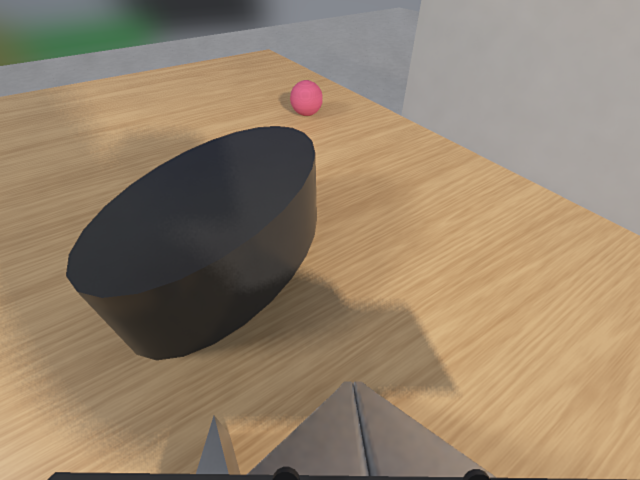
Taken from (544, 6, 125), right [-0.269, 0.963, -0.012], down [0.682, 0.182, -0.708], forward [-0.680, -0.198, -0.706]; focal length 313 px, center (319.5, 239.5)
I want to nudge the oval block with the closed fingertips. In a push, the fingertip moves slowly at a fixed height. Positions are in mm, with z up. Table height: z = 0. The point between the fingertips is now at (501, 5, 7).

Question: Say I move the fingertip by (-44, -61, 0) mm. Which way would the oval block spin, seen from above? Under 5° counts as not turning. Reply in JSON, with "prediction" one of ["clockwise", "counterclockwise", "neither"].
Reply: {"prediction": "neither"}

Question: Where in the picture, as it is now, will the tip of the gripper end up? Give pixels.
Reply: (249, 264)

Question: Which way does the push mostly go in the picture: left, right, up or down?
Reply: up

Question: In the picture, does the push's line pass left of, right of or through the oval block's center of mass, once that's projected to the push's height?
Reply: Through it
